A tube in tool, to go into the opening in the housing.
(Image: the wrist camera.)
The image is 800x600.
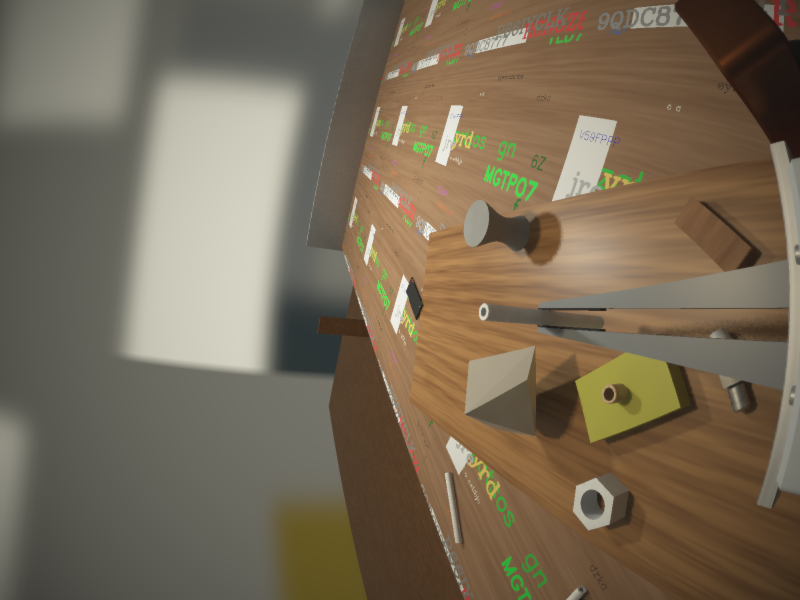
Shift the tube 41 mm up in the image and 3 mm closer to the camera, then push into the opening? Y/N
No. That move goes the wrong way. Swing the tube's rear end 2° farther from the camera, pivoting on its tip. Move the tube 41 mm down in the image and 3 mm closer to the camera. Then guide it straight in.
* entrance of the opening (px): [608, 394]
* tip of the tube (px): [599, 322]
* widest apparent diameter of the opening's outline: 13 px
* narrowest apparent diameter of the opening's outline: 10 px
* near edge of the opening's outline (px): [613, 394]
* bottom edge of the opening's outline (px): [608, 401]

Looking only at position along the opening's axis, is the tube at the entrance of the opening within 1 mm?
no
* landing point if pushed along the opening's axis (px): [606, 323]
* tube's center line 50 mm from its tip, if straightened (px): [536, 316]
